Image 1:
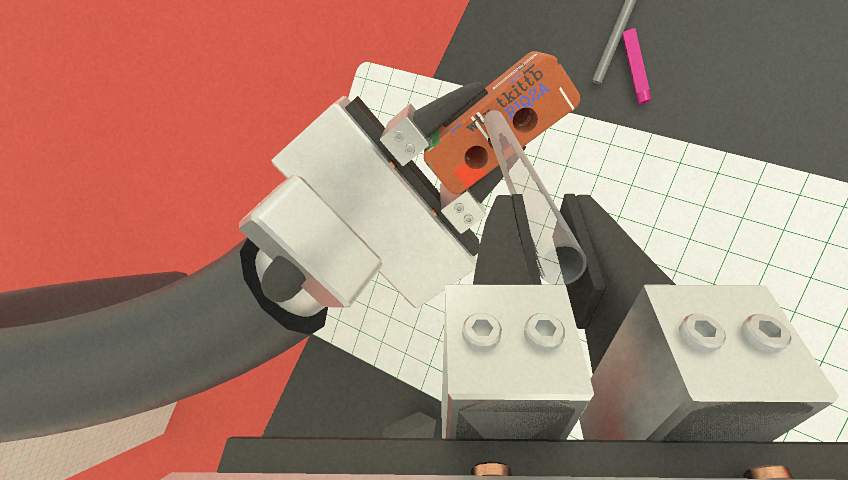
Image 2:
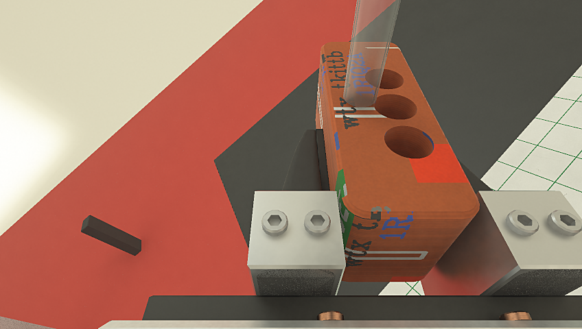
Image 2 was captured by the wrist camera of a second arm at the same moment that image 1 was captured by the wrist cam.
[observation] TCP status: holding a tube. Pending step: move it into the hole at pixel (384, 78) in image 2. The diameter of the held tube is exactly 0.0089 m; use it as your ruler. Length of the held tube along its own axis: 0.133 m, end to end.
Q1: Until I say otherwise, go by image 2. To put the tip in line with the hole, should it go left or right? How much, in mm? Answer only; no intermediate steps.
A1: 5.5 mm right
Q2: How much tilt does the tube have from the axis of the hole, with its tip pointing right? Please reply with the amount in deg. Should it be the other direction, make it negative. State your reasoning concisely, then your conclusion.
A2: Tip at (359, 96)
20 mm back along its center line: (374, 22)
If it were straight, that would be at (374, 21)
The difference has a component of 0.2 px left
At about 4.56 px/mm, that's 0.2 / 4.56 = 0.0 mm
Its tail end leans asin(0.0 / 20) = 0° that way
Final answer: 0
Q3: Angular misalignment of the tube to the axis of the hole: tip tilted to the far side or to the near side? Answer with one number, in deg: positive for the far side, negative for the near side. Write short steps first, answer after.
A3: Tip at (359, 96)
20 mm back along its center line: (374, 22)
If it were straight, that would be at (374, 21)
The difference has a component of 1.1 px to the near side
At about 1.84 px/mm, that's 1.1 / 1.84 = 0.6 mm
Its tail end leans asin(0.6 / 20) = 2° that way, so its tip points to the far side
Final answer: 2
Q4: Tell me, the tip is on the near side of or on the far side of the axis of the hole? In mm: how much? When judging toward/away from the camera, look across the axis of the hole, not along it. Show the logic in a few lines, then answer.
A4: Image 2: tip at (359, 96), hole at (384, 78)
Image 1: tip at (493, 120), hole at (525, 120)
Let g be the gap along the axis, d the offset away from image 2's camera, and s the offset to the right in image 2
s ≈ -5.5 mm
In image 2 it looks -5.8 mm out along the axis: 0.87 g + 0.5 d + 0.02 s = -5.8
In image 1 it looks -9.6 mm across the axis (right is positive): 0.9 d - 0.44 s = -9.6
Solving: g = 1.1 mm, d = -13.4 mm
Final answer: 13.4 mm to the near side
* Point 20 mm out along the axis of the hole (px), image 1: (534, 129)
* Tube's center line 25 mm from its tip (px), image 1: (499, 132)
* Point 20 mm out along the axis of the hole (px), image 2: (402, 7)
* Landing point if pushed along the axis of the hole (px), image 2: (359, 100)
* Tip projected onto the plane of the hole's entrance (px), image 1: (493, 119)
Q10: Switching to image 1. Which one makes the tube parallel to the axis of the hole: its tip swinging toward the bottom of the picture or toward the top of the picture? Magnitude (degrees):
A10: 1° down
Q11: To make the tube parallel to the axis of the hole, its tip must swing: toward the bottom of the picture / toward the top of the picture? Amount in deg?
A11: 1° down
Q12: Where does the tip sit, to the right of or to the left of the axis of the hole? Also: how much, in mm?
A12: 14.5 mm left
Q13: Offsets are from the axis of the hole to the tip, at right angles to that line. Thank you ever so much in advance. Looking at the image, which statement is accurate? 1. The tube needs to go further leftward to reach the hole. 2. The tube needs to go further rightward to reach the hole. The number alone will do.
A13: 2
